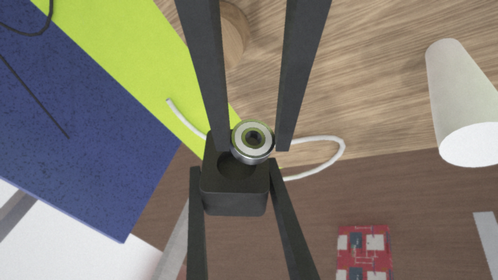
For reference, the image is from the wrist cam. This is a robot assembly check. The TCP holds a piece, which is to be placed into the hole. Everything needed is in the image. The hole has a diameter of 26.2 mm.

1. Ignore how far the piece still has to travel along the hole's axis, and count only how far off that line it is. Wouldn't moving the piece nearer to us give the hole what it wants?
No
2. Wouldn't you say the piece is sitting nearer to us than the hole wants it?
Yes
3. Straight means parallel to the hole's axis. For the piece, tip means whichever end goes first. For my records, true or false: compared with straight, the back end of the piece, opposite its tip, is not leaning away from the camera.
True
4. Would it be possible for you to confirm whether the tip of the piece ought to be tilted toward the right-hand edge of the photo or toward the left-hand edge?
It ought to be tilted toward the right-hand edge.
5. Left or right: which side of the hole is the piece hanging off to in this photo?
right
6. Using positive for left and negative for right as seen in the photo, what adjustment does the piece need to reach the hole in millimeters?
+8 mm
